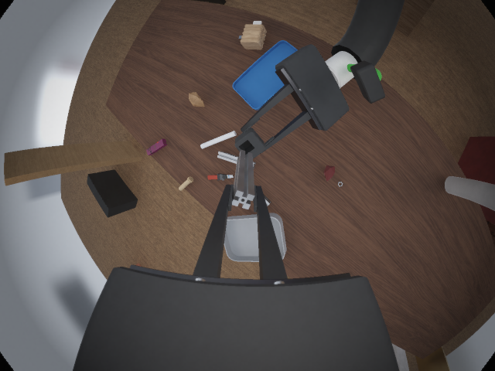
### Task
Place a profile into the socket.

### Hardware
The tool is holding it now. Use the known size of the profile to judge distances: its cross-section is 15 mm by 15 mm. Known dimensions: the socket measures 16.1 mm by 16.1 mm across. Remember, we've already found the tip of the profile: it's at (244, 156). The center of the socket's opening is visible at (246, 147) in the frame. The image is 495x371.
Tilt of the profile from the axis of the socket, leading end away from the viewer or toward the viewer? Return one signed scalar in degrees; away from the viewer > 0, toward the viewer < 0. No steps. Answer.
4

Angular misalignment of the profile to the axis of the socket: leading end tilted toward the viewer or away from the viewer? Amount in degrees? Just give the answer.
4° away

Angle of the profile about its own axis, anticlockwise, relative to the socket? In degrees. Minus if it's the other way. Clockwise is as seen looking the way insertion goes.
31

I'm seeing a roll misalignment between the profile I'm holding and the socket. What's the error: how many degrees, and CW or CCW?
31° CCW

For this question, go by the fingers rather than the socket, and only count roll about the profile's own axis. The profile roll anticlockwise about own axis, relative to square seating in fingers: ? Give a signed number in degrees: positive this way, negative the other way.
-18

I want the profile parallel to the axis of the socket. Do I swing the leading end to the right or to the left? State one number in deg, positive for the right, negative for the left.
-3

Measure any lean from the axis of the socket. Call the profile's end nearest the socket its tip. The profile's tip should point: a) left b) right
a

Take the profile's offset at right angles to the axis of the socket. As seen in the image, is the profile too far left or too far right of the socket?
Too far left
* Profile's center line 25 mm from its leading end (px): (244, 165)
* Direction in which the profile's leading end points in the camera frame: [0.00, -0.52, 0.86]
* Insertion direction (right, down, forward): [-0.05, -0.58, 0.82]

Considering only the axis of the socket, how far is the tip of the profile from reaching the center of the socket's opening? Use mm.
Unclear at this size: roughly 9 to 36 mm. A closer look would settle it.
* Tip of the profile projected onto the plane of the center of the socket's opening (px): (243, 148)
